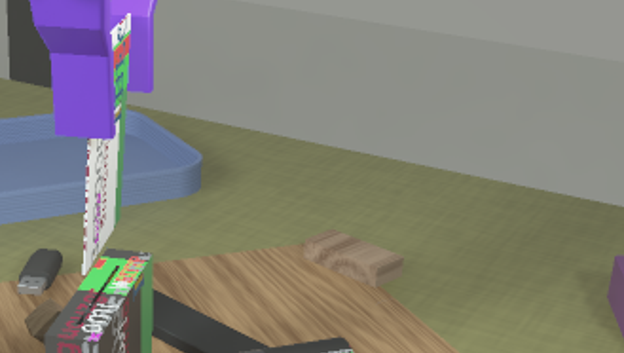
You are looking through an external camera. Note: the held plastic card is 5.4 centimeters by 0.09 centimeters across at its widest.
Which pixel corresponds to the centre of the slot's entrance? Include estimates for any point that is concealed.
(99, 293)
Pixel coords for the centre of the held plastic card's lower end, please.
(102, 245)
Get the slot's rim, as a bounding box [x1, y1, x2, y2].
[76, 266, 119, 323]
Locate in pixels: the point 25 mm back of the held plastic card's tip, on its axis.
(105, 187)
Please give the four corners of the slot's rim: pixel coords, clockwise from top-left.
(115, 266), (119, 266), (81, 323), (76, 323)
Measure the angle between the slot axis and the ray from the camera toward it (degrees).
65
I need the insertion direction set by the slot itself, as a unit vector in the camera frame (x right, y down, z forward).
[-0.04, 0.89, 0.46]
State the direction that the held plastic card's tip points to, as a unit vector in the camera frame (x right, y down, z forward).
[-0.10, 0.86, 0.50]
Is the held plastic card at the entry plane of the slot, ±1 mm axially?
No
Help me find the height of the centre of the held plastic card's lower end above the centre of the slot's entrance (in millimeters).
13.8
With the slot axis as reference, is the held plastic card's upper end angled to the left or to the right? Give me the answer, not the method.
Right
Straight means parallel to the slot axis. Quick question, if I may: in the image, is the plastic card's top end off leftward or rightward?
It is off 3° rightward.
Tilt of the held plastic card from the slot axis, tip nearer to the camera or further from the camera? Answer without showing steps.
Further
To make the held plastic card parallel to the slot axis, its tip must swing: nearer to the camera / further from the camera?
Nearer
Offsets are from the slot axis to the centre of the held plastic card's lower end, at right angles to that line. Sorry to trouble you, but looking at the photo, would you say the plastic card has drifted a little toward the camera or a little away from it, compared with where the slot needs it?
away
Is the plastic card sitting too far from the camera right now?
Yes
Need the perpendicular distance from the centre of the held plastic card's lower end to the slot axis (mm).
15.0
